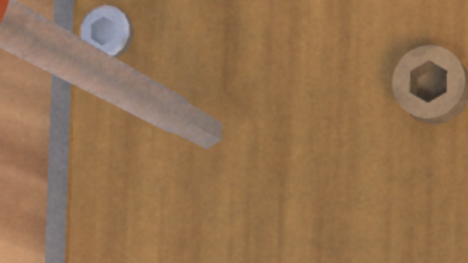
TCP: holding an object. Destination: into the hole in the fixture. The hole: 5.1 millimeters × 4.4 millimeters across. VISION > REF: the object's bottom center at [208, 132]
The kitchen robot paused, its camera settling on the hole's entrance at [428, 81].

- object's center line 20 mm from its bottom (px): [137, 93]
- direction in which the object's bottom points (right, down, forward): [0.29, 0.11, 0.95]
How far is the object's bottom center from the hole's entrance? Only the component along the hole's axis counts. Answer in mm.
Hard to tell when looking along the axis: roughly 0 to 10 mm. A look from the side would help.
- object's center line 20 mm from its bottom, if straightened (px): [145, 106]
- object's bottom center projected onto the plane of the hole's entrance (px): [226, 139]
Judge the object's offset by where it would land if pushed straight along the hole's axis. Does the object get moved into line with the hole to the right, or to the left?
right
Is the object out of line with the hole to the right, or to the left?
left
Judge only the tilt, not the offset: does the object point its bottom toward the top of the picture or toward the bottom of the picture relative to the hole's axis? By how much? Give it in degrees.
4 degrees down
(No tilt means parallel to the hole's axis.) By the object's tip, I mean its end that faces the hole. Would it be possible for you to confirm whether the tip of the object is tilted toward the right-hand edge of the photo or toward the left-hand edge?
It is tilted toward the right-hand edge.
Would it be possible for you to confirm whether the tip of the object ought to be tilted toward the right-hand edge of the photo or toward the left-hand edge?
It ought to be tilted toward the left-hand edge.
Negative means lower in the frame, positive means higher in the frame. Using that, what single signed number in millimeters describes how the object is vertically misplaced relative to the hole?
-6.1 mm
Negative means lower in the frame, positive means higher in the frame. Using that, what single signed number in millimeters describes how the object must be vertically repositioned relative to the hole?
+6.1 mm
